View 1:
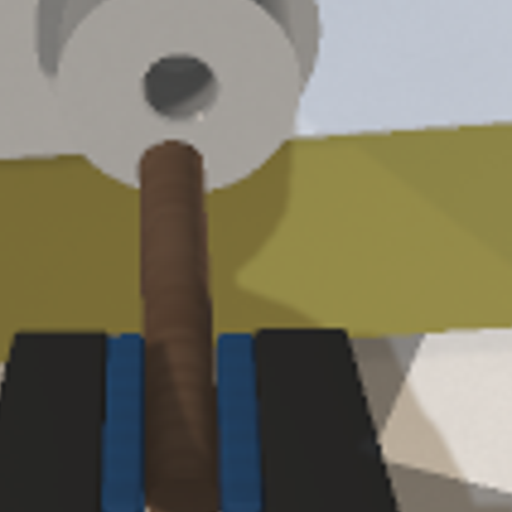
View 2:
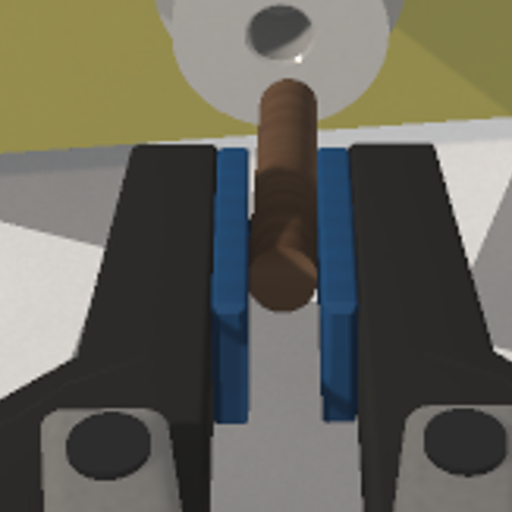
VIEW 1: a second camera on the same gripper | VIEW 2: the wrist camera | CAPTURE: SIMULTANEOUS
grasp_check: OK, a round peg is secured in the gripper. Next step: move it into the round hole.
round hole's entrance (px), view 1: (178, 88)
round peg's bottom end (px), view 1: (171, 164)
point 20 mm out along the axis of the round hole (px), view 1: (180, 237)
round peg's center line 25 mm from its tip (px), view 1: (182, 449)
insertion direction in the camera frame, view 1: [-0.02, -0.38, 0.93]
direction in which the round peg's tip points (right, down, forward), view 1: [-0.04, -0.56, 0.83]
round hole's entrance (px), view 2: (280, 35)
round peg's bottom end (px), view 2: (288, 106)
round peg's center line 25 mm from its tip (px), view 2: (283, 252)
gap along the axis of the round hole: 10.6 mm
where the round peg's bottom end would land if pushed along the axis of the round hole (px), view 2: (287, 33)
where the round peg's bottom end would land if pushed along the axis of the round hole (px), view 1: (170, 90)
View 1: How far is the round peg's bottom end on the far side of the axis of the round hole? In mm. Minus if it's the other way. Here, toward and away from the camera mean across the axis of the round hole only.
+0.2
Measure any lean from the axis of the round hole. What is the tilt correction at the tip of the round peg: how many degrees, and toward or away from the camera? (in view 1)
12° away from the camera
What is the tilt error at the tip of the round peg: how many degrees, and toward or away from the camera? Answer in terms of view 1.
12° toward the camera
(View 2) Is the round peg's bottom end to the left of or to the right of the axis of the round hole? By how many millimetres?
right, 0.6 mm
